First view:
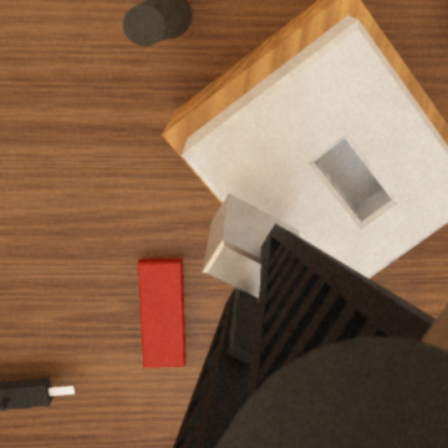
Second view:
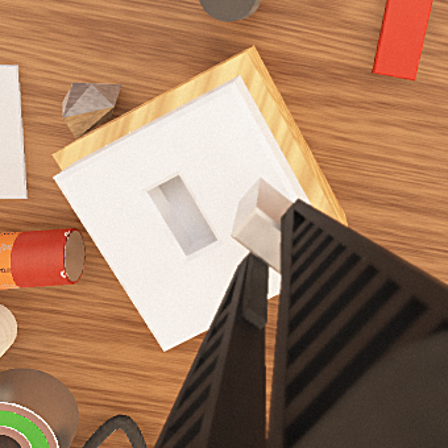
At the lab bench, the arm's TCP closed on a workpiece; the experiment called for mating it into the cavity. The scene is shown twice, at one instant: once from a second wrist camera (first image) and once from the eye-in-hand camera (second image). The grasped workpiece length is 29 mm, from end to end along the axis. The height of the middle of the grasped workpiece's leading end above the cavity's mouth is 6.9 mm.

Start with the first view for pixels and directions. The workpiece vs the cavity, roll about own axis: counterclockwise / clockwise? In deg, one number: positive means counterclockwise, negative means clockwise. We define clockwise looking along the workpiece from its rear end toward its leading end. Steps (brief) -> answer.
Across its leading end, its midline runs from (223, 207) to (287, 240)
Matched to the cavity, that would run from (232, 197) to (278, 250)
So it's rolled about 22° counterclockwise
Answer: 22
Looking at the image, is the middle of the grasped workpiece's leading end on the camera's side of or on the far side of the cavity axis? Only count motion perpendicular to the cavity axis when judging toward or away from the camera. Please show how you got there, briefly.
The first view: leading end at (255, 224), cavity at (354, 182)
The second view: leading end at (279, 211), cavity at (181, 217)
Let g be the gap along the axis, d the offset away from the first view's camera, and s the offset to the right in the first view
s ≈ -29.8 mm
In the first view it looks -1.8 mm out along the axis: 0.38 g + 0.9 d + 0.21 s = -1.8
In the second view it looks -13.8 mm out along the axis: 0.4 g - 0.77 d + 0.49 s = -13.8
Solving: g = 6.4 mm, d = 2.3 mm
Answer: far side
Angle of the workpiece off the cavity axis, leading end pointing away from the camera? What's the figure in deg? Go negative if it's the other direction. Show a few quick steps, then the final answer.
Leading end at (255, 224)
20 mm back along its center line: (255, 259)
If it were straight, that would be at (256, 257)
The difference has a component of 1.9 px away from the camera
At about 3.72 px/mm, that's 1.9 / 3.72 = 0.5 mm
Its rear end leans asin(0.5 / 20) = 1° that way, so its leading end points towards the camera
Answer: -1
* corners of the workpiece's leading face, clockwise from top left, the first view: (230, 195), (294, 229), (280, 251), (216, 218)
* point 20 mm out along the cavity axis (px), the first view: (367, 209)
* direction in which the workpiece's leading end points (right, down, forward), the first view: [-0.06, -0.29, 0.95]
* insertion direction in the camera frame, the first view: [-0.08, -0.27, 0.96]
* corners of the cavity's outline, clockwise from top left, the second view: (145, 192), (178, 175), (217, 242), (185, 258)
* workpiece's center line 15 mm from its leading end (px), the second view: (279, 230)
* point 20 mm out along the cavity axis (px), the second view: (167, 244)
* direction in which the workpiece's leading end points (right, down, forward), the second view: [-0.05, -0.15, 0.99]
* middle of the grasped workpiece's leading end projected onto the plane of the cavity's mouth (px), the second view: (279, 203)
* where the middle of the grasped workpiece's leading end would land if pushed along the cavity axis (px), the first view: (255, 214)
